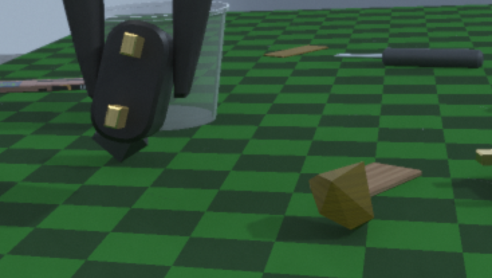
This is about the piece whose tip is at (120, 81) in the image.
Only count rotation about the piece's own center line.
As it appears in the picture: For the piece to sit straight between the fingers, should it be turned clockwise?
No

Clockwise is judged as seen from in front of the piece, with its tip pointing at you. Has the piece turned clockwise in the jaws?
Yes
